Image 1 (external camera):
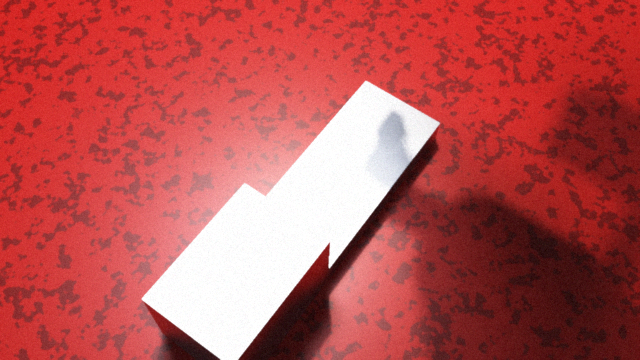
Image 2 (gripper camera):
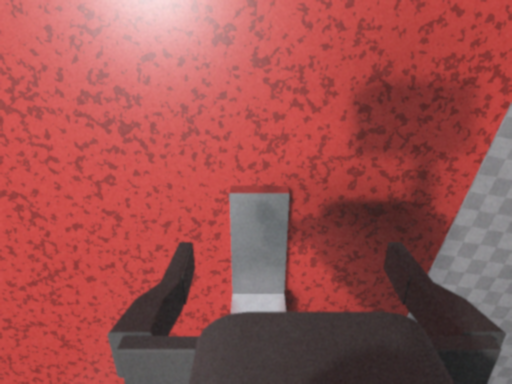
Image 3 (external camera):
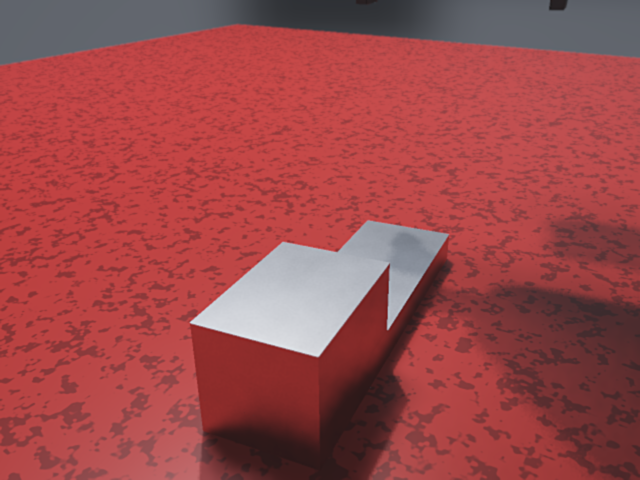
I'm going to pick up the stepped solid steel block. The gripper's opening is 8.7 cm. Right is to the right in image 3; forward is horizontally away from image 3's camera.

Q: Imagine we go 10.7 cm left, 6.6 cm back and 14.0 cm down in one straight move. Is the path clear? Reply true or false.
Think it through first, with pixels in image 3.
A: Path of the gripper's tip: [456, 5] to [240, 325]
Height above the table: 12.6 cm to -1.4 cm
After 15.1 cm, a finger hits the stepped solid steel block at [372, 272].
Answer: false
